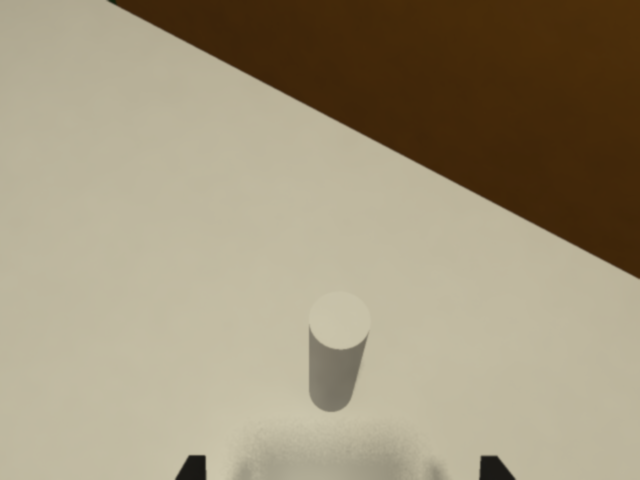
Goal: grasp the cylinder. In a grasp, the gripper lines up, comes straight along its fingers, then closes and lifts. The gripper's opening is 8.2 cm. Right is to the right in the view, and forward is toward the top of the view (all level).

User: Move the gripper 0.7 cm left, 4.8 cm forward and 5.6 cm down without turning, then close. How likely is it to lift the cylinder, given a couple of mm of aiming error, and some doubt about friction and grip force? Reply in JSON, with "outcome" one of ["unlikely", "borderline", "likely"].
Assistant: {"outcome": "borderline"}

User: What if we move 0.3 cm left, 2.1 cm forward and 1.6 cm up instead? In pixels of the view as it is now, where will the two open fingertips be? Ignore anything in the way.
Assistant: [196, 386] and [474, 387]

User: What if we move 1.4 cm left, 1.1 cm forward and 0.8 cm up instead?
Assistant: [159, 424] and [435, 425]

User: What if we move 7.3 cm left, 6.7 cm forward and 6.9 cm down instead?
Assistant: [95, 338] and [266, 339]

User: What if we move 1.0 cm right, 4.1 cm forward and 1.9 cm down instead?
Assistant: [254, 357] and [472, 358]

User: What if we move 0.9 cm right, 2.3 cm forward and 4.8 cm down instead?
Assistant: [254, 426] and [458, 426]

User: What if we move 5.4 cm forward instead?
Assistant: [224, 305] and [454, 306]

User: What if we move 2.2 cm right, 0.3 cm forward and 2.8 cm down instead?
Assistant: [285, 472] and [519, 472]
